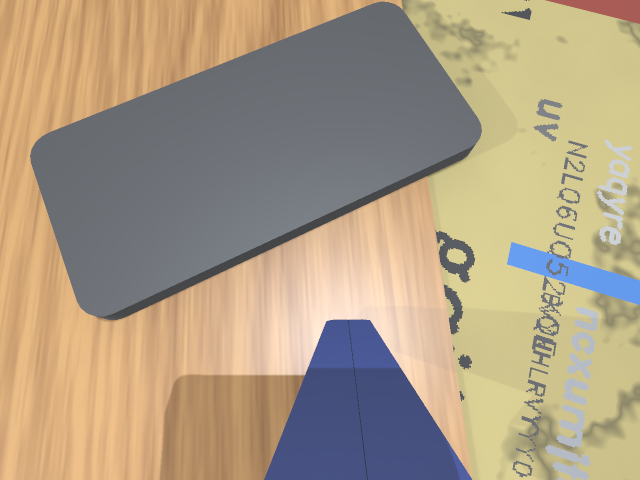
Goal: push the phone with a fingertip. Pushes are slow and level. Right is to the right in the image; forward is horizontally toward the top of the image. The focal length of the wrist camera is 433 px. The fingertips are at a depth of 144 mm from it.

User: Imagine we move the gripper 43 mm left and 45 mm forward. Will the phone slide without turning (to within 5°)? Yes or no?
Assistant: No

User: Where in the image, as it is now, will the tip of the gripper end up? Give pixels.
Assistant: (227, 199)
